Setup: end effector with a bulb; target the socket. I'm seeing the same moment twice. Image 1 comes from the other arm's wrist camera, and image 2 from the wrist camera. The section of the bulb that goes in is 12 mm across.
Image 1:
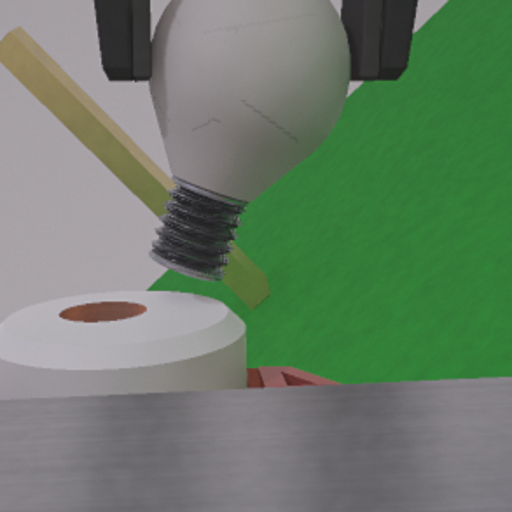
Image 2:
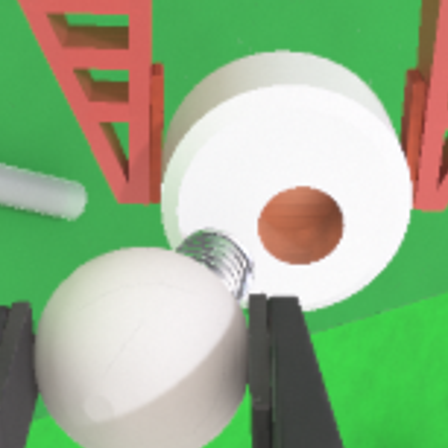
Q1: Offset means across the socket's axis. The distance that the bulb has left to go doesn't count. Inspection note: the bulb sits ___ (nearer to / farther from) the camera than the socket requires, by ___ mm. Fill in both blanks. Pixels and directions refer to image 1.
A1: Farther from, 3.3 mm

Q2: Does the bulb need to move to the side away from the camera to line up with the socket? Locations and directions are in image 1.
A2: No

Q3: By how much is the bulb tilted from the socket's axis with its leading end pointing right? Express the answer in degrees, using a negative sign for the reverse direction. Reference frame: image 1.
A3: -21

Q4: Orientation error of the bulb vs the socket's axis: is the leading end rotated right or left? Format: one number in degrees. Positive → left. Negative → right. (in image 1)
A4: 21

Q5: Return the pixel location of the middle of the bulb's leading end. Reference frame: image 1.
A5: (185, 267)

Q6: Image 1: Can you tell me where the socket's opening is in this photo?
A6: (103, 311)

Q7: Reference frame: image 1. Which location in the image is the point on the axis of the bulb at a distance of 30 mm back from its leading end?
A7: (254, 56)

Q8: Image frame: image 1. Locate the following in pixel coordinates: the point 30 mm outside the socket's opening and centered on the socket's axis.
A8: (83, 86)

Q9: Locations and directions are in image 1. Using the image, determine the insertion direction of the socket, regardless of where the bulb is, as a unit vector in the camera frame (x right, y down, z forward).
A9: [0.04, 0.93, 0.35]

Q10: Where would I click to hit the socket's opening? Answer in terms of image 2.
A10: (301, 226)

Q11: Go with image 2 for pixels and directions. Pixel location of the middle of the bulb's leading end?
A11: (217, 264)

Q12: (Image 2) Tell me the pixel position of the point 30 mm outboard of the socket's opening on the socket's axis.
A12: (319, 326)

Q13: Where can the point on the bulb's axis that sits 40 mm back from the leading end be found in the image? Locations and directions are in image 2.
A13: (103, 403)

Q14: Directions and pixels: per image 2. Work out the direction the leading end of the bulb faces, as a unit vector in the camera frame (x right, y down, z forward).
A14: [0.36, -0.40, 0.84]

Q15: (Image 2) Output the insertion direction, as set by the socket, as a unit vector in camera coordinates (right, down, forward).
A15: [0.00, -0.43, 0.90]

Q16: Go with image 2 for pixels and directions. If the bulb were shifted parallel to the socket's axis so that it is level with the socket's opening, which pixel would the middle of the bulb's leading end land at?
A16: (216, 249)

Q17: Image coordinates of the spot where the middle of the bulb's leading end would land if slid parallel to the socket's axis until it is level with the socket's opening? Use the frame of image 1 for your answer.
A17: (187, 301)
